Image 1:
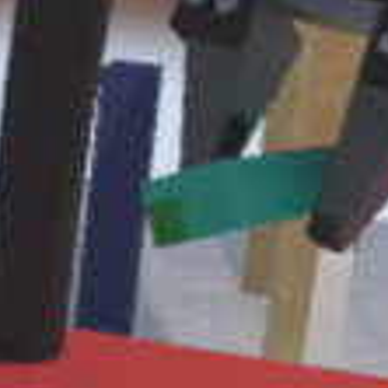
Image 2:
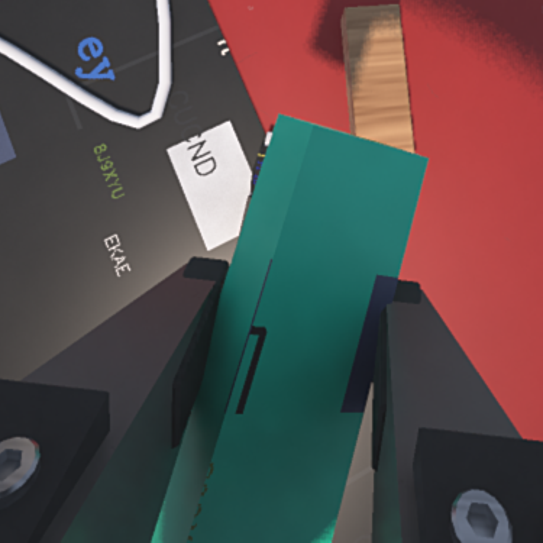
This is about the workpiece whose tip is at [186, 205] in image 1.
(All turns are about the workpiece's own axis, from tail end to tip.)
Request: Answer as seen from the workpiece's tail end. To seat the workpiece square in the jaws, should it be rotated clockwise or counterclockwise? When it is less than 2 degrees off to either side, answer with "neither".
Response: Counterclockwise

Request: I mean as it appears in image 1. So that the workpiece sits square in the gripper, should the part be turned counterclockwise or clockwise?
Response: Clockwise

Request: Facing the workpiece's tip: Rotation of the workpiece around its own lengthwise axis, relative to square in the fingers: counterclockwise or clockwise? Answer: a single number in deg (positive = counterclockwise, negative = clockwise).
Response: 30.2
